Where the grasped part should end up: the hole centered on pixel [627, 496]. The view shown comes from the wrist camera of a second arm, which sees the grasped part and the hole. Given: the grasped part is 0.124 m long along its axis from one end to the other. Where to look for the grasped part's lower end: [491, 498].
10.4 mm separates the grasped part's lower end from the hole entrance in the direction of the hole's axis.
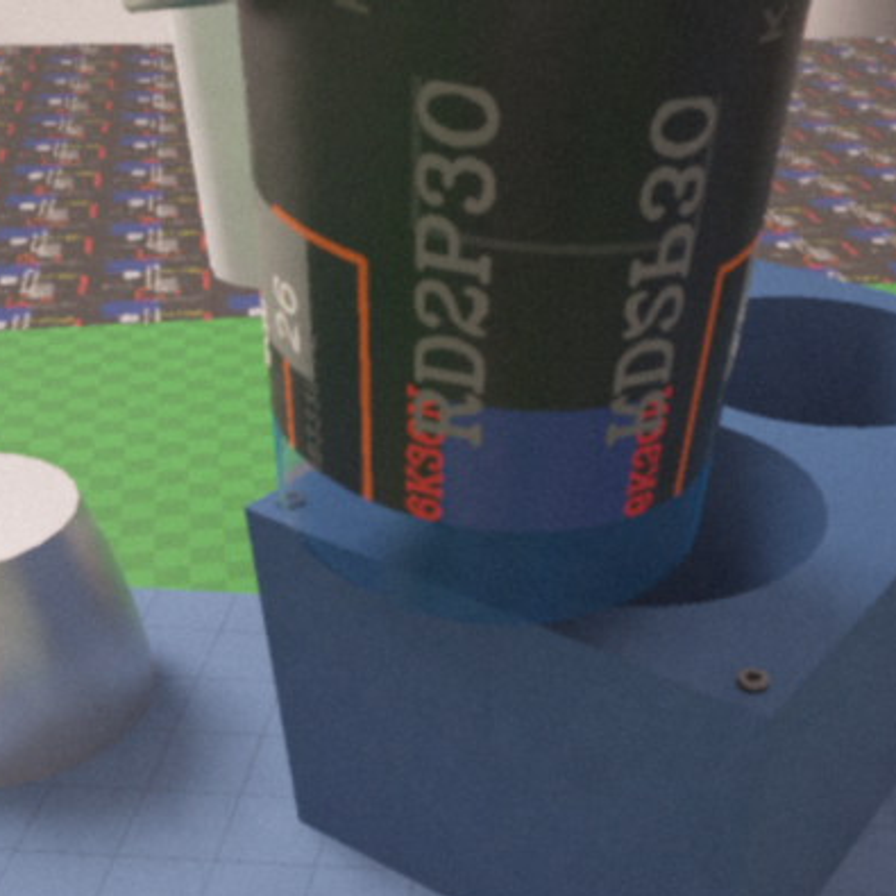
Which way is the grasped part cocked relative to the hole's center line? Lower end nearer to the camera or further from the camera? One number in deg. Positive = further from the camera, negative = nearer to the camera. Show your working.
If it were straight, the grasped part would be seen about 62° from end-on
It's seen about 56° from end-on
Its upper end leans 62 - 56 = 6° nearer to the camera, so its lower end points further from the camera
Final answer: 6

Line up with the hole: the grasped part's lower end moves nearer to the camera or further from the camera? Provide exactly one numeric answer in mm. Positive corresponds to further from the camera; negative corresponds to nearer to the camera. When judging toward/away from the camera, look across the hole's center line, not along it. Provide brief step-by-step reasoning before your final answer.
Lower end at [491, 498], hole at [627, 496]
Gap along the axis ≈ 10.4 mm
Pushed straight in, it lands at [493, 558]
Its miss has a component of 65.4 px nearer to the camera
Scale that way ≈ 3.05 px/mm
Offset = 65.4 / 3.05 = 21.4 mm
Final answer: 21.4

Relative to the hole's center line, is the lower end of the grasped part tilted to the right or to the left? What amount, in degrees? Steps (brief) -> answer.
Lower end at [491, 498]
50 mm back along its center line: [514, 151]
If it were straight, that would be at [483, 134]
The difference has a component of 33.8 px to the right
At about 8.11 px/mm, that's 33.8 / 8.11 = 4.2 mm
Its upper end leans asin(4.2 / 50) = 5° that way, so its lower end points to the left
Final answer: left, 5°

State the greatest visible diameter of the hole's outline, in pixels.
402 px

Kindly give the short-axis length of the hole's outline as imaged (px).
195 px

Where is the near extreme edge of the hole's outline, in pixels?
[634, 606]

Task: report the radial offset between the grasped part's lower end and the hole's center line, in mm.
30.7 mm
